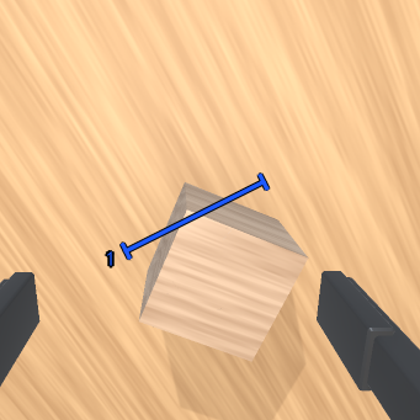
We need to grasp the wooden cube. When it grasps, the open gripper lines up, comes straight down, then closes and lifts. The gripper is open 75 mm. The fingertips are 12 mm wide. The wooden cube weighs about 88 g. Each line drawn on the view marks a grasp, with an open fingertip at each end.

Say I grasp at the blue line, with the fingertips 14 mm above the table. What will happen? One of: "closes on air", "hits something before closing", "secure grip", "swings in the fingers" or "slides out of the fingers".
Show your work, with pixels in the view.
Open fingertips: (126, 251) and (263, 181)
Way in: clear.
The fingers overlap it by 39 mm from their tips.
They meet a corner or a slope.
That's too steep for friction to hold.
Answer: slides out of the fingers
